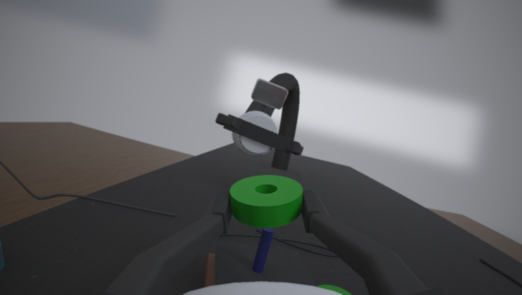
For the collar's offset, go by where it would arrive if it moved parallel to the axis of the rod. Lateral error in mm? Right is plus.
-4 mm
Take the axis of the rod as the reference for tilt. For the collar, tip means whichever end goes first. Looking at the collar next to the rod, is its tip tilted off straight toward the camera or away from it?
Its tip is tilted off away from the camera.
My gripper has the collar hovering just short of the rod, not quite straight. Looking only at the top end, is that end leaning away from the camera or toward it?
Toward the camera.
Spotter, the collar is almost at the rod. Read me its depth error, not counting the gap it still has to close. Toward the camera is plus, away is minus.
+24 mm
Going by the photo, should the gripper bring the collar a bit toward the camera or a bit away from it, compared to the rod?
A bit away from the camera, 24 mm.
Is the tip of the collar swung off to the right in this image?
Yes.
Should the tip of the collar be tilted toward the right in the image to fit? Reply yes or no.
no
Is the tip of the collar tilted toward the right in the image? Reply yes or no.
yes
